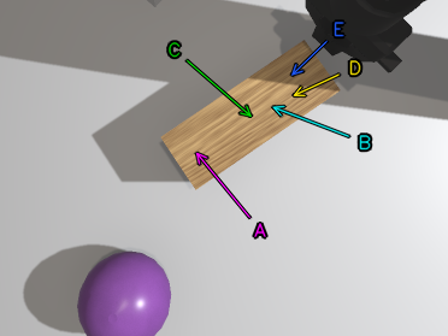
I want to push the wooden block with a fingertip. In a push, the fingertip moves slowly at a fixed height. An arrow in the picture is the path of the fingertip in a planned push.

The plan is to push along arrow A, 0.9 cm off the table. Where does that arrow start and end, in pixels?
From (249, 217) to (197, 153)

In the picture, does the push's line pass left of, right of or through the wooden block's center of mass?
Left of it

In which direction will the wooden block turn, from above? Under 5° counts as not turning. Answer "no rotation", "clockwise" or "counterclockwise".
clockwise
